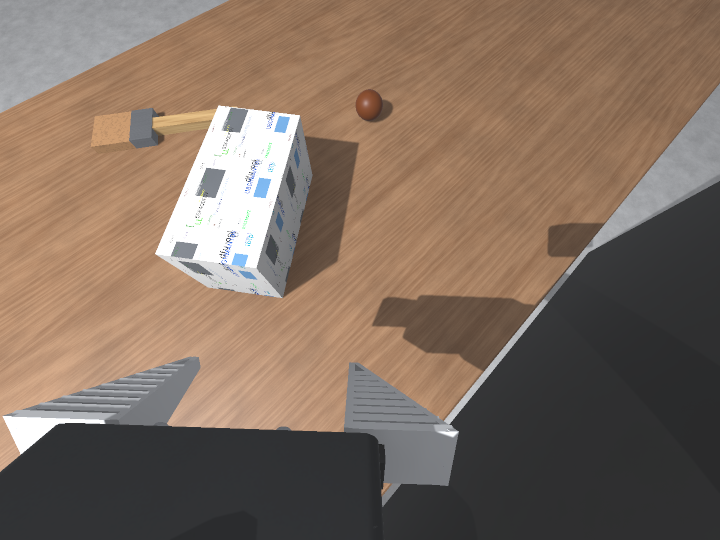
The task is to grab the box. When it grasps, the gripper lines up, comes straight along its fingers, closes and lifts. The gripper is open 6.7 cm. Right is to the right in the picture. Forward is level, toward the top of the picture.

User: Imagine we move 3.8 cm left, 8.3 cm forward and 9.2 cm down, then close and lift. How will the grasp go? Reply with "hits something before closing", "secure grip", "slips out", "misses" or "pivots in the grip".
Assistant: hits something before closing
